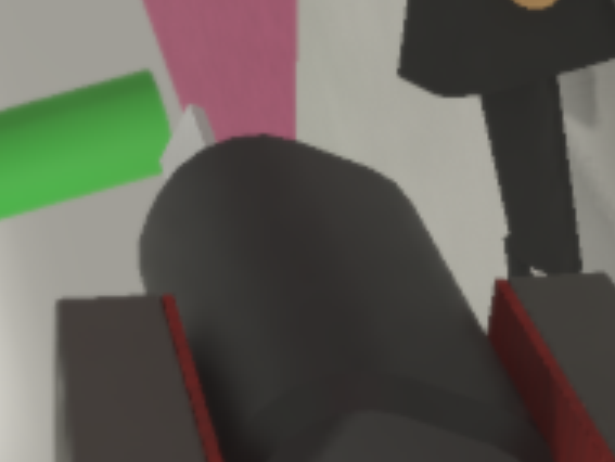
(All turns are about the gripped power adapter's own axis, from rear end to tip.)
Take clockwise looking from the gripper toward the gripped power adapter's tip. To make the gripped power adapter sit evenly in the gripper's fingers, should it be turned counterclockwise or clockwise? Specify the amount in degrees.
24° counterclockwise
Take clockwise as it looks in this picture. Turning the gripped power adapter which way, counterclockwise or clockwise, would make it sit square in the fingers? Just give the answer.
counterclockwise
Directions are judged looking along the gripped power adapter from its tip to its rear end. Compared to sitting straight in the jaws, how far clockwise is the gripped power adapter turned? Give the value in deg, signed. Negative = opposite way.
-24
